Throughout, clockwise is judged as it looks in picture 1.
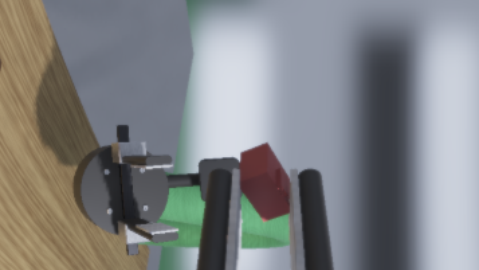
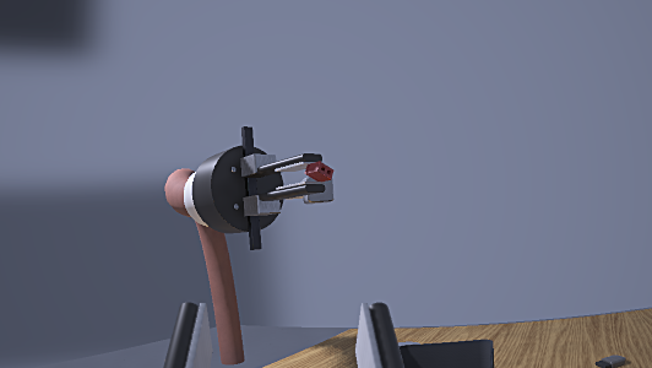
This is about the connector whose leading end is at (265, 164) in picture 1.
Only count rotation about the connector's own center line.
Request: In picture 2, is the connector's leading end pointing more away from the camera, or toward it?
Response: Toward
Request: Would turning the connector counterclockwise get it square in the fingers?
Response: No
